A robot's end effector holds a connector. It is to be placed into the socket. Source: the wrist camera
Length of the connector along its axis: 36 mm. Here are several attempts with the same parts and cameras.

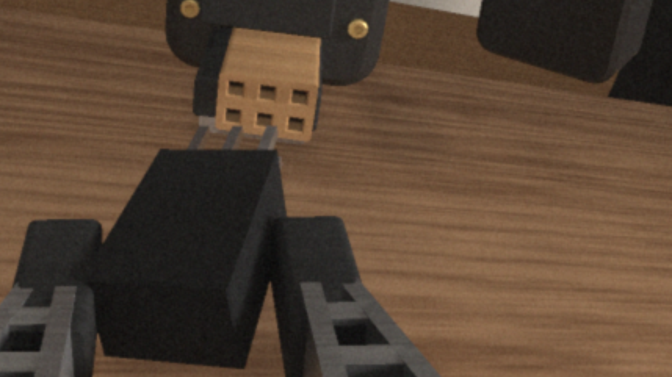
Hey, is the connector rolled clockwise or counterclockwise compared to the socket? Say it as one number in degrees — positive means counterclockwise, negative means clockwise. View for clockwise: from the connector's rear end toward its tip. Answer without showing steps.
14
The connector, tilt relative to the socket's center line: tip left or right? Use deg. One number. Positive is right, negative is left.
7
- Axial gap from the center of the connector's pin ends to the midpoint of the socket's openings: 12 mm

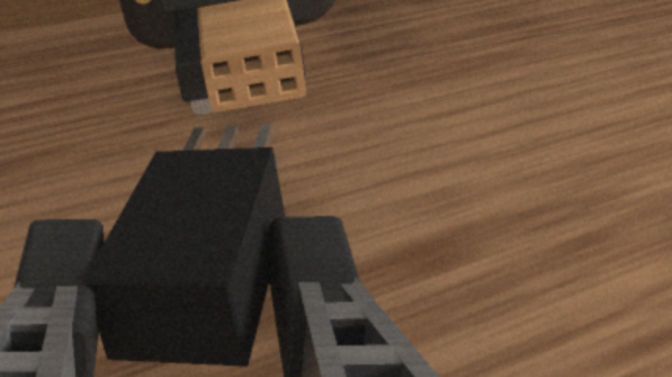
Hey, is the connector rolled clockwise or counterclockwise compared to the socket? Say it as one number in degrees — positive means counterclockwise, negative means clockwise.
2
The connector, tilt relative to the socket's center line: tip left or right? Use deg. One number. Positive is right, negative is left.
16
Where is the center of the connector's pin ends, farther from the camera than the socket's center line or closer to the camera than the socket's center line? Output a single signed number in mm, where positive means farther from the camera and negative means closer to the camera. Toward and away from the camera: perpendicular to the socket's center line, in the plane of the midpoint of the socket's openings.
3
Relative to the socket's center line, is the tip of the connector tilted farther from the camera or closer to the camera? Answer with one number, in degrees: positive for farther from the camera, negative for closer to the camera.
7
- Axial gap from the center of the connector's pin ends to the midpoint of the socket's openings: 13 mm

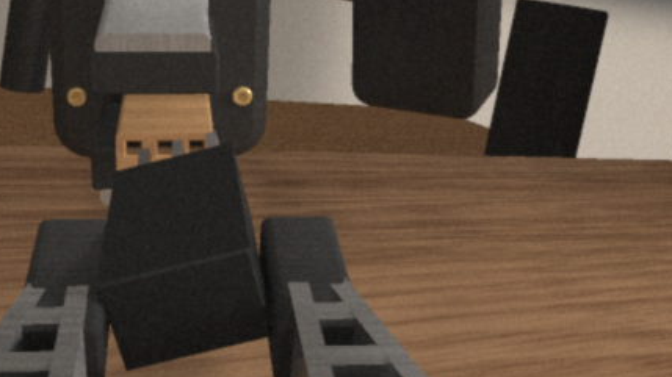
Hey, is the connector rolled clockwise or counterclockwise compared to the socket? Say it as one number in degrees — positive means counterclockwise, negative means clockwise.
15
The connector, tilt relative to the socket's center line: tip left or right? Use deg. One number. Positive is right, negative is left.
0
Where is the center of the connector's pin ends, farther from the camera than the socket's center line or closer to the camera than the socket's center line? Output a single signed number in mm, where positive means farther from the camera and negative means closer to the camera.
-5
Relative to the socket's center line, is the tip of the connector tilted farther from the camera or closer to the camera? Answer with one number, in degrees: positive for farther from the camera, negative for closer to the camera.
0
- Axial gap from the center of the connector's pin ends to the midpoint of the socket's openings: 9 mm

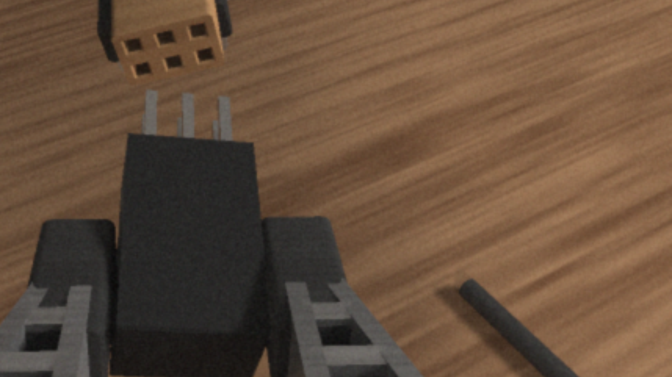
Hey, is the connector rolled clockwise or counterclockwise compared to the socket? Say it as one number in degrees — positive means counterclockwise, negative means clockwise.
-21
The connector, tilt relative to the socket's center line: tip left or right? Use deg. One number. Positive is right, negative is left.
4
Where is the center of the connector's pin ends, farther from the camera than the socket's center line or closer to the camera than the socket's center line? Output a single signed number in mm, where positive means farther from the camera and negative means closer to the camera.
0
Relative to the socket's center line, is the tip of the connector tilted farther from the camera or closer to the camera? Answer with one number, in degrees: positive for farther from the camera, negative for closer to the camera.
-3
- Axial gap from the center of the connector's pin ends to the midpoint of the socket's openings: 13 mm

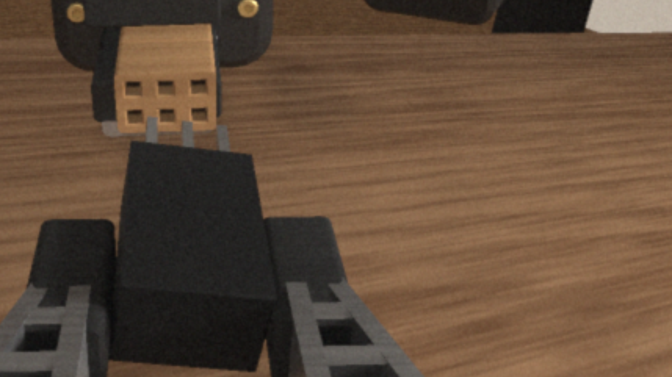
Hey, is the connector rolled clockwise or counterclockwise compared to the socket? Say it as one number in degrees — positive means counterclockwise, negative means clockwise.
-11
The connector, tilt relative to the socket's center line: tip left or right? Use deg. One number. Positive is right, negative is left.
-1
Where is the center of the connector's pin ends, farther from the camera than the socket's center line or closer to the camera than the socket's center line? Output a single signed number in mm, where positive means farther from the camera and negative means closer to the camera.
1
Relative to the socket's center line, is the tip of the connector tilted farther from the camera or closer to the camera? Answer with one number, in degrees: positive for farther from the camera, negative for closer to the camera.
0
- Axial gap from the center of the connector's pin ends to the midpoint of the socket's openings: 9 mm
